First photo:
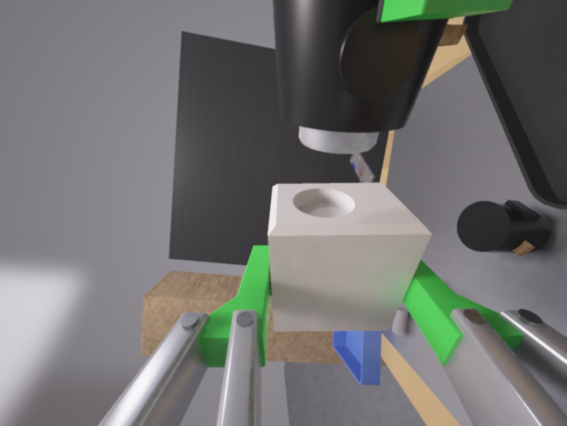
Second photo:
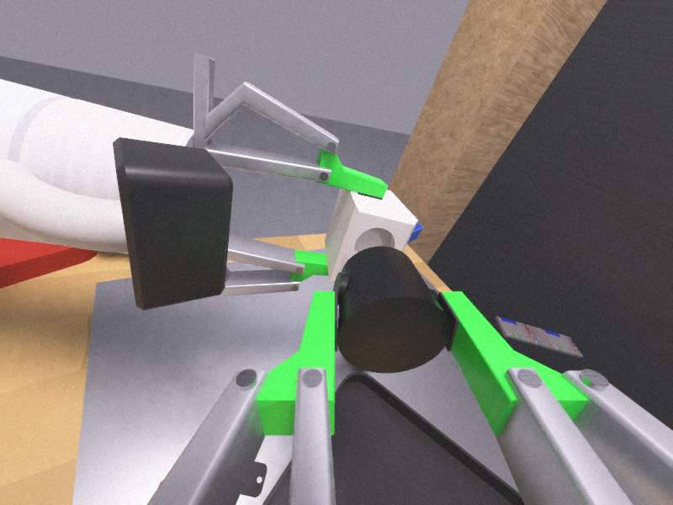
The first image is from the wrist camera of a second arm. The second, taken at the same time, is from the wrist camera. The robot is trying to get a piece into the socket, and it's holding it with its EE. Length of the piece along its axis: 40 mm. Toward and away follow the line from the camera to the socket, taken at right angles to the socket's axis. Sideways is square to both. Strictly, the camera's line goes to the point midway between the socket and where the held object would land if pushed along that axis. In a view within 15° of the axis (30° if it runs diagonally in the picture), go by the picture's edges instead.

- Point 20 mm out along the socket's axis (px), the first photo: [328, 145]
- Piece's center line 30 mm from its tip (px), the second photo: [387, 317]
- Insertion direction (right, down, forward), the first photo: [0.01, 0.85, 0.52]
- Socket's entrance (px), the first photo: [323, 201]
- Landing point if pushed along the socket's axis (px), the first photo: [328, 207]
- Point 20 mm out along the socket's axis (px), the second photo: [384, 267]
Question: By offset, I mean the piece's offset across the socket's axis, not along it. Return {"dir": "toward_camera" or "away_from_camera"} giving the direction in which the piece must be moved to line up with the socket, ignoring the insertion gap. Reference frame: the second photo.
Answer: {"dir": "away_from_camera"}
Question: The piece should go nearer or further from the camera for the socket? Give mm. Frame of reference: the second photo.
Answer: Further, 2.4 mm.
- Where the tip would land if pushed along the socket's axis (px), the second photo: [365, 246]
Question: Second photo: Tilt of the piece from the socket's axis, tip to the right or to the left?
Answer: Right
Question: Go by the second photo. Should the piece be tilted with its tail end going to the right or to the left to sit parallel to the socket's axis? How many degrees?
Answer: Right, 4°
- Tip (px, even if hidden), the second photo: [375, 269]
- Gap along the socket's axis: 22.4 mm
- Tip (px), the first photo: [335, 141]
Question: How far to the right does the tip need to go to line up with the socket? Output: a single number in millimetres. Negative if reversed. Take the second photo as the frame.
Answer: 4.5
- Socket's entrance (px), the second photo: [374, 246]
